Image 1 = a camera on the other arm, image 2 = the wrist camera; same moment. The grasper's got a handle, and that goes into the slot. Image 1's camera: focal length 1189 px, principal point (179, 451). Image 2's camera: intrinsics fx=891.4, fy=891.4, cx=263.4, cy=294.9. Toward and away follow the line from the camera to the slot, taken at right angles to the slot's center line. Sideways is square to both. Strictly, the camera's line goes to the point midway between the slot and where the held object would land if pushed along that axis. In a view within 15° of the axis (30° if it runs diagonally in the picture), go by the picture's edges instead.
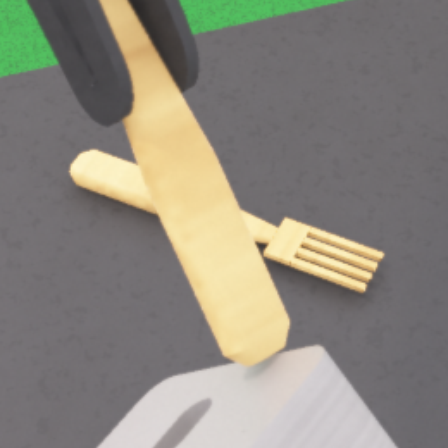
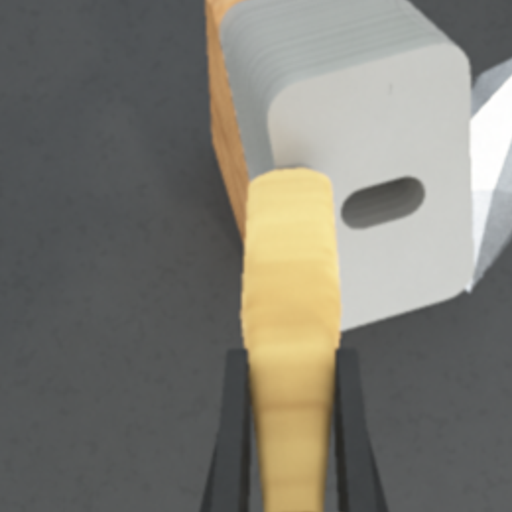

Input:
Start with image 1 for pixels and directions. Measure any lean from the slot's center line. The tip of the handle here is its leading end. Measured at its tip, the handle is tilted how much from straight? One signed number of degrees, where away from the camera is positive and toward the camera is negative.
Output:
-7.6°
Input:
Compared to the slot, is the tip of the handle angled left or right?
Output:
Left.
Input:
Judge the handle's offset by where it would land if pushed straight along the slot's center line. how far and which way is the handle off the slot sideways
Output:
23 mm right
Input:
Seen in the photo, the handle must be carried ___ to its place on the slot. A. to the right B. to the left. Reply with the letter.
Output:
B
